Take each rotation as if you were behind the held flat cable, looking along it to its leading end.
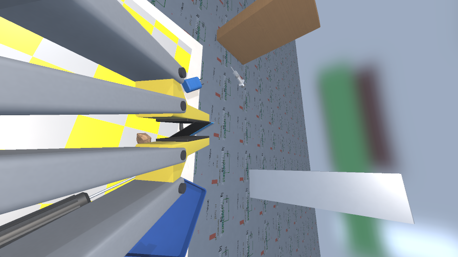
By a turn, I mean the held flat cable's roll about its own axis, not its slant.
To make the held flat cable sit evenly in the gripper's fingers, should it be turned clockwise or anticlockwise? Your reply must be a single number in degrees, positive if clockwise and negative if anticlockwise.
29
